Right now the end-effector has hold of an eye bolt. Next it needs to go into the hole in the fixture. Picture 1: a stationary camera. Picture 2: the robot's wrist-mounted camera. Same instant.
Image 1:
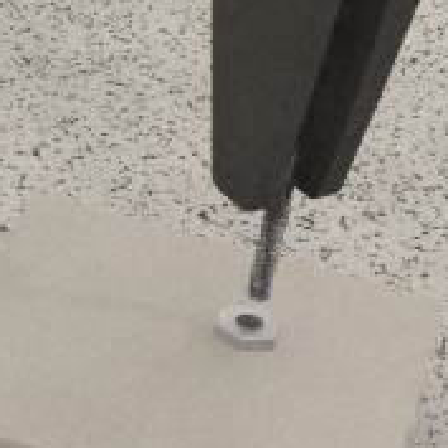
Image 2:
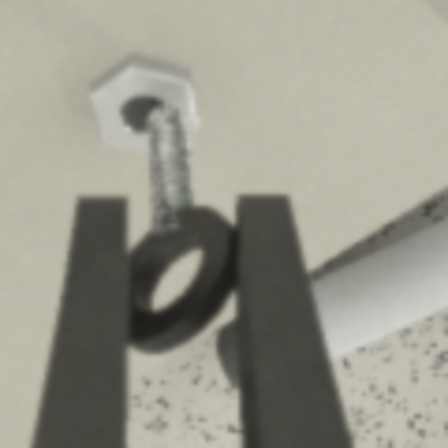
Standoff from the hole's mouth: 3 mm
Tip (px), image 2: (168, 120)
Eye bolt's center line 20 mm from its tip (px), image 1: (283, 184)
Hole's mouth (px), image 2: (144, 114)
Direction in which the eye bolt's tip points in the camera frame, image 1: [-0.17, 0.77, 0.61]
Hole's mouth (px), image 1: (249, 320)
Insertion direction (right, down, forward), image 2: [-0.05, -0.55, 0.83]
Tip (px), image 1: (257, 295)
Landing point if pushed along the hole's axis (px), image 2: (168, 99)
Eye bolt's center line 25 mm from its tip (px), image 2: (177, 312)

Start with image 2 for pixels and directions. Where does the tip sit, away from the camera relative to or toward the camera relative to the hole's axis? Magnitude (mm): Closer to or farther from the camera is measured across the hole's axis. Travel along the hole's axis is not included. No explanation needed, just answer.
Toward, 2 mm
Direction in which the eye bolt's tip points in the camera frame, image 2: [-0.06, -0.57, 0.82]
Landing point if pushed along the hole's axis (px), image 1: (254, 312)
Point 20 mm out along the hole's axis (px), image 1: (272, 209)

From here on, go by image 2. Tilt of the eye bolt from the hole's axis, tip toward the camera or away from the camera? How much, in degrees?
Toward, 1°

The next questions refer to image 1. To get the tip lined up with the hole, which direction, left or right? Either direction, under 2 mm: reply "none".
none

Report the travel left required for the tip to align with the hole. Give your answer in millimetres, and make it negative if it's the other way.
0
